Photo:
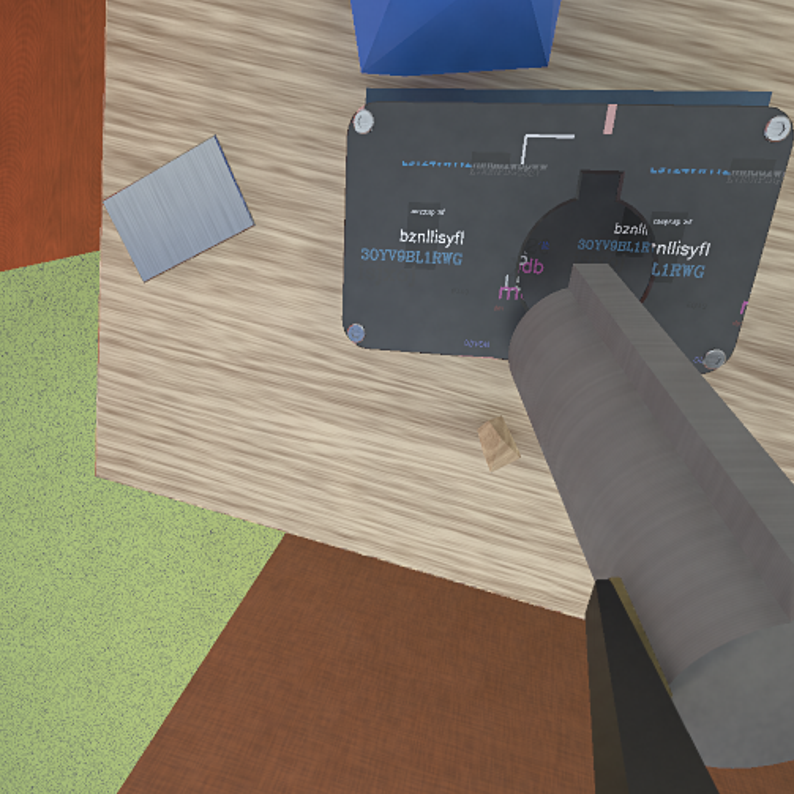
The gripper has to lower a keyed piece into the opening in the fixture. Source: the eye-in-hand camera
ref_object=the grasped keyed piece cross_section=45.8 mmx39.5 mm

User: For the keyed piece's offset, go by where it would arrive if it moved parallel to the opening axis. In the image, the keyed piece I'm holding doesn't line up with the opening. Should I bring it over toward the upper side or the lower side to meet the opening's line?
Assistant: upper
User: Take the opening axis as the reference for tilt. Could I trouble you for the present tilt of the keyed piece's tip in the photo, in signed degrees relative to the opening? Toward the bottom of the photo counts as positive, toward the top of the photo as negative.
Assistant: -12°
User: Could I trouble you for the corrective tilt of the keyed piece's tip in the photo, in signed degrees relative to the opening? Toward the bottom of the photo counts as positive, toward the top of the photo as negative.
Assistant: +12°
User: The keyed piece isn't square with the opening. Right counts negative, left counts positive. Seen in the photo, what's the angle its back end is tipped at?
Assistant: -13°
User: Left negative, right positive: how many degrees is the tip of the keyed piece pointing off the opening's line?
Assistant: -13°
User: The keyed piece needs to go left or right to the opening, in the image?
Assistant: Right
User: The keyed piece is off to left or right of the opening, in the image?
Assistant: Left
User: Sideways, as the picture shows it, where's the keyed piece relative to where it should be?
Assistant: Too far left
